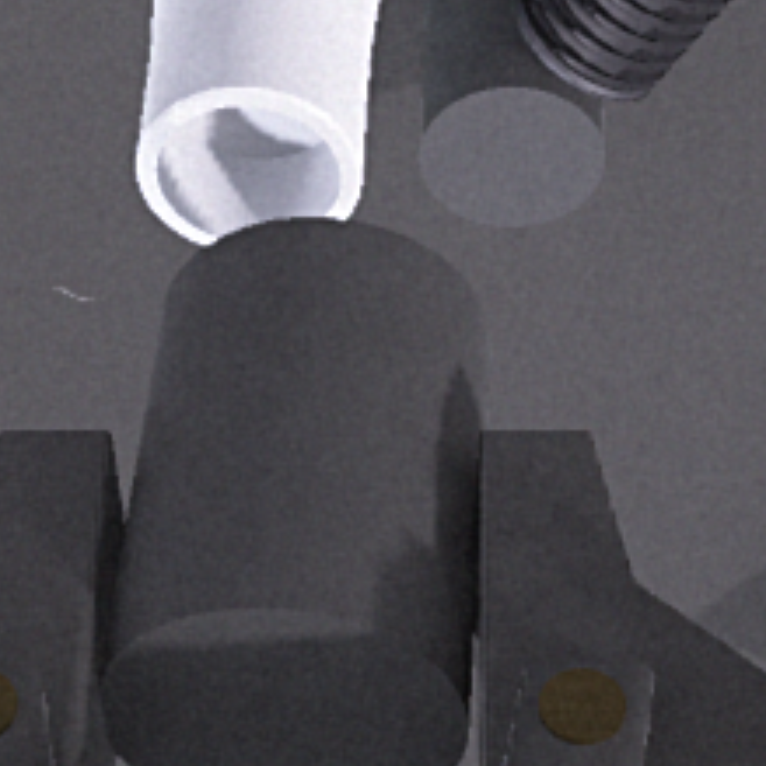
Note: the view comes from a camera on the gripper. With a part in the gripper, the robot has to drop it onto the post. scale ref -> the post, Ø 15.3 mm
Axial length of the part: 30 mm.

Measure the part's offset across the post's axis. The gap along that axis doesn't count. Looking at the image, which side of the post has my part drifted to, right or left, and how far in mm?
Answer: Right, 5.9 mm
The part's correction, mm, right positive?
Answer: -5.9 mm
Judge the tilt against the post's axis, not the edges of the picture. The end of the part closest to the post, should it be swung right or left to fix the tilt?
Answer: It should be swung left.
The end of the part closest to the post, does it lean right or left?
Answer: It leans right.
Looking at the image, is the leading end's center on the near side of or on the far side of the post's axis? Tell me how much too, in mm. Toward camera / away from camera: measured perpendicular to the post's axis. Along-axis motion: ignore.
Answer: near side, 1.9 mm
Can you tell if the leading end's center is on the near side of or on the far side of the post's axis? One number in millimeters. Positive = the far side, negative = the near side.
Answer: -1.9
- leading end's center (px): (326, 334)
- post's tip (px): (248, 176)
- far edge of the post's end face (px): (244, 257)
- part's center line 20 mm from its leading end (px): (298, 581)
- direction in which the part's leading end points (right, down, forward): [0.06, -0.78, 0.62]
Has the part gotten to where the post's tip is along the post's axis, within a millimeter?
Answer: no
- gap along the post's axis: 15.8 mm
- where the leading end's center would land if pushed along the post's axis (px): (337, 164)
